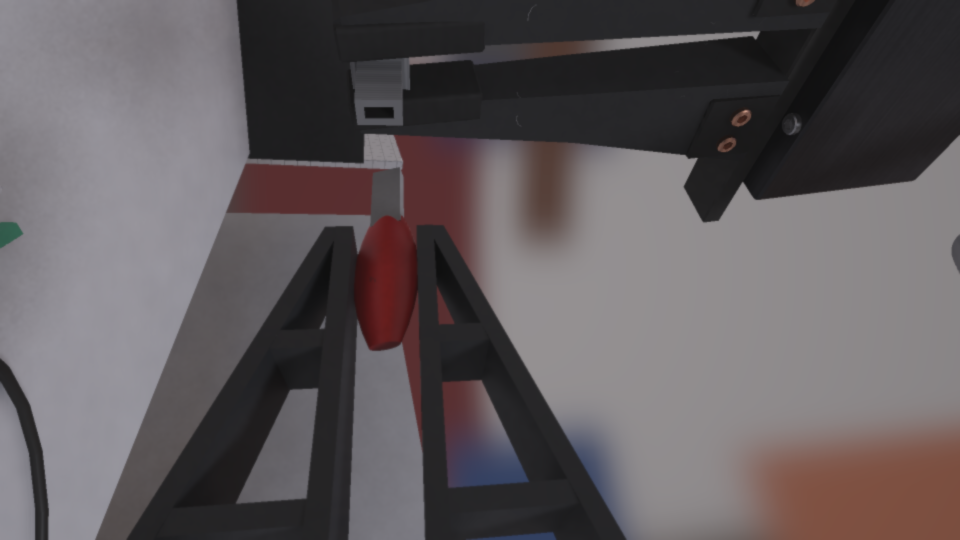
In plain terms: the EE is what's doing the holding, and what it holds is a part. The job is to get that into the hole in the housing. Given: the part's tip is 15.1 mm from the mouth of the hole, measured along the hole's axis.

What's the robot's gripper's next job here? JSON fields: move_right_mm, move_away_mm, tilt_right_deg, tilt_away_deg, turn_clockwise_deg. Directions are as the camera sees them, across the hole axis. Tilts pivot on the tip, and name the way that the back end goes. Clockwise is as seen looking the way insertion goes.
{"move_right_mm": -1.8, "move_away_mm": -0.5, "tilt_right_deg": 0, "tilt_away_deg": 9, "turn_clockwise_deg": 14}
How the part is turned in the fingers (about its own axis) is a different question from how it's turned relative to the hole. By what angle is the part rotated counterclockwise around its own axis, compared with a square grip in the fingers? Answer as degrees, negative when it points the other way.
15
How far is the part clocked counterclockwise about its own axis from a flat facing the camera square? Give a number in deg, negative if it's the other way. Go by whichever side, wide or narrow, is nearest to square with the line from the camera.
18
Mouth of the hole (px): (379, 112)
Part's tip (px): (388, 174)
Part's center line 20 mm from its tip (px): (386, 257)
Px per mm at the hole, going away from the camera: 4.4
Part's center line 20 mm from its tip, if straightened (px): (387, 271)
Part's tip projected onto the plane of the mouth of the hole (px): (388, 115)
